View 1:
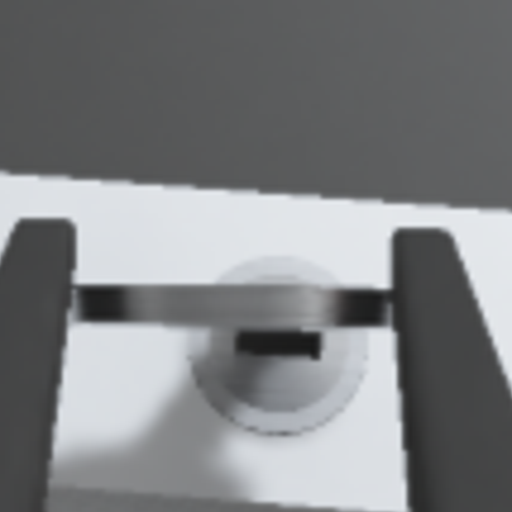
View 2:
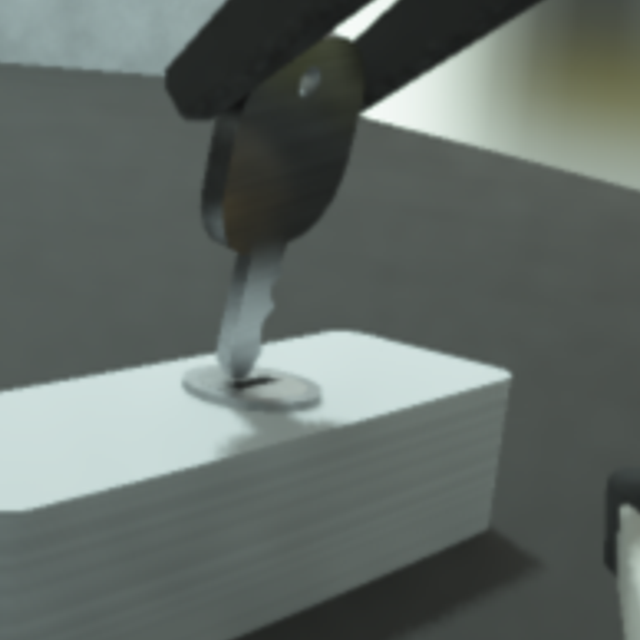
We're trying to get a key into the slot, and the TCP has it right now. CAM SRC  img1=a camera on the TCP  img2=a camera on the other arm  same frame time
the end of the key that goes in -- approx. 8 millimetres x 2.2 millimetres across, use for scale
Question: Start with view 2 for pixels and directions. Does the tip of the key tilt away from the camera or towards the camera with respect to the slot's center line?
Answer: away

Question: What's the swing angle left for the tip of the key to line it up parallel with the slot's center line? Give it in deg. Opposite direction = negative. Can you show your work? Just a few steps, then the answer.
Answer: Tip at (236, 374)
30 mm back along its center line: (283, 155)
If it were straight, that would be at (262, 140)
The difference has a component of 22.1 px right
At about 8.14 px/mm, that's 22.1 / 8.14 = 2.7 mm
Its rear end leans asin(2.7 / 30) = 5° that way, so its tip points left
Answer: -5
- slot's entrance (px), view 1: (278, 342)
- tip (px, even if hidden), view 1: (278, 316)
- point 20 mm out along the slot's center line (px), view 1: (284, 297)
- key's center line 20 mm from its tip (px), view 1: (253, 311)
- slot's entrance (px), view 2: (252, 382)
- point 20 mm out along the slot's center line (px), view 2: (270, 227)
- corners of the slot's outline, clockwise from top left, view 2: (223, 384), (264, 376), (281, 381), (240, 390)
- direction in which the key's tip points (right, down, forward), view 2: [-0.19, 0.92, 0.35]
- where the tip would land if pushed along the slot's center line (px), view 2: (236, 378)
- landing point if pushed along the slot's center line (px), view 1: (278, 317)

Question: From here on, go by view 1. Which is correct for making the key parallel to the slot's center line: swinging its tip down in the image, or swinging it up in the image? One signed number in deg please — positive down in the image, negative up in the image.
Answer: +11

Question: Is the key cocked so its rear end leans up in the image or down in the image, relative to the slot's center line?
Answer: down

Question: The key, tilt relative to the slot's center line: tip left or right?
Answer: right

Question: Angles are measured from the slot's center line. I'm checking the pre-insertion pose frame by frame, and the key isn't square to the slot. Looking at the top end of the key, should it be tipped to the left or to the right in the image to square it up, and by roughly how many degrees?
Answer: To the right, about 8°
